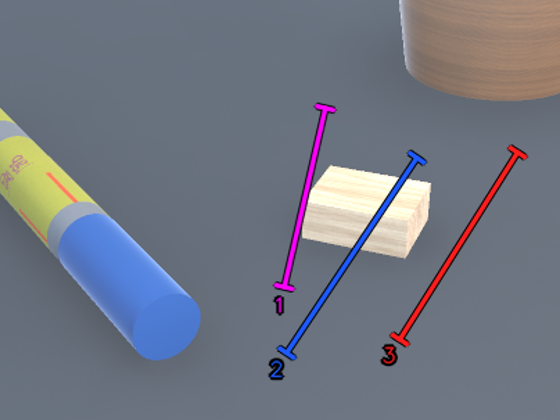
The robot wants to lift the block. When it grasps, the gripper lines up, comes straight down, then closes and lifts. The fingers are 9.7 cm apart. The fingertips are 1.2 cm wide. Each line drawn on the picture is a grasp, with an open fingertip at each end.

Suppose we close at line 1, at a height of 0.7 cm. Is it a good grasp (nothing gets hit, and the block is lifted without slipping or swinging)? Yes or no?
No
